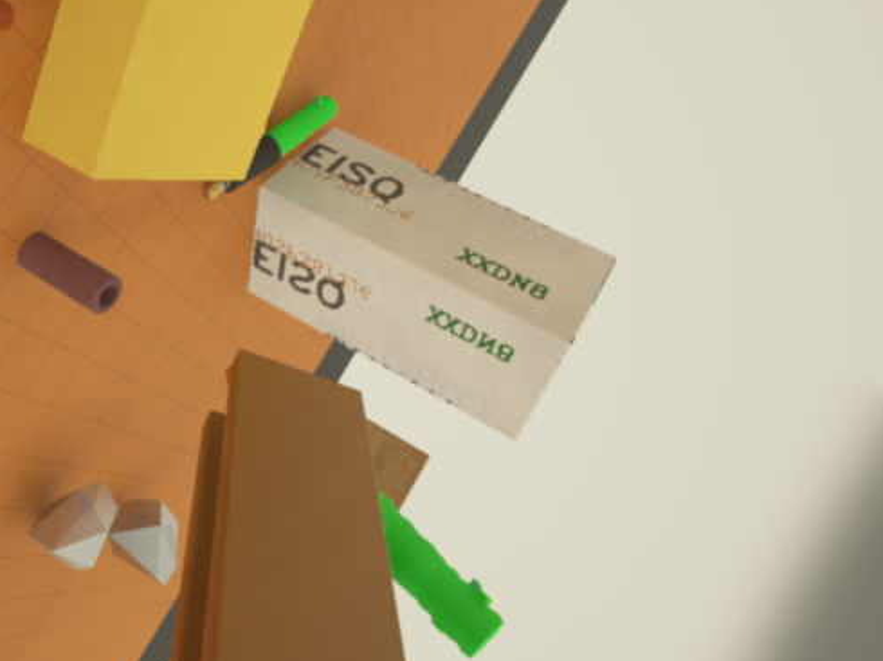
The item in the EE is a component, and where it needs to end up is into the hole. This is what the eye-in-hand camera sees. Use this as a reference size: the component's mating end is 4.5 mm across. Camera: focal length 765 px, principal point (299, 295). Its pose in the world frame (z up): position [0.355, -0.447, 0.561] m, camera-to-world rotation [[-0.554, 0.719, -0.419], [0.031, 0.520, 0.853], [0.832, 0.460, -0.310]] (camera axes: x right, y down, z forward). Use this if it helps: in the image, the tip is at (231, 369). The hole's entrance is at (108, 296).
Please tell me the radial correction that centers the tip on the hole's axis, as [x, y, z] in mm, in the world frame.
[-0.3, 1.6, 0.0]

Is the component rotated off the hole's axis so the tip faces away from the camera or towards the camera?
away

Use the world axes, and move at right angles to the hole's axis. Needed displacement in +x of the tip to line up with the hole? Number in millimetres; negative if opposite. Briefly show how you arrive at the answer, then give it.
Move down in the image ≈ 0.3 mm, along [0.95, 0.31, 0.00]
Move away from the camera ≈ 1.6 mm, along [-0.31, 0.95, 0.00]
x: 0.3 × 0.95 + 1.6 × -0.31 = -0.2 mm
=> -0.2

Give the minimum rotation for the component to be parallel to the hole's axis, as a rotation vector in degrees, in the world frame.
[-6, -16, 0]

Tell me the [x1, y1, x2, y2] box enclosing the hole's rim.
[99, 284, 117, 308]

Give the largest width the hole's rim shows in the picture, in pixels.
26

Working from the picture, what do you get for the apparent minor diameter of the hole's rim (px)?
13

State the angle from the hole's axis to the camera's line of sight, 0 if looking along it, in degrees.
60

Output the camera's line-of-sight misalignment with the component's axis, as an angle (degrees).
60

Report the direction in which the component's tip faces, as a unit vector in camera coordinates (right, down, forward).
[-0.64, -0.58, 0.50]

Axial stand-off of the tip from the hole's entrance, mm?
29.7 mm

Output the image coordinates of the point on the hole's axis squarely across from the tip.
(233, 372)

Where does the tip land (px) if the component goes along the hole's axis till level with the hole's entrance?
(105, 292)
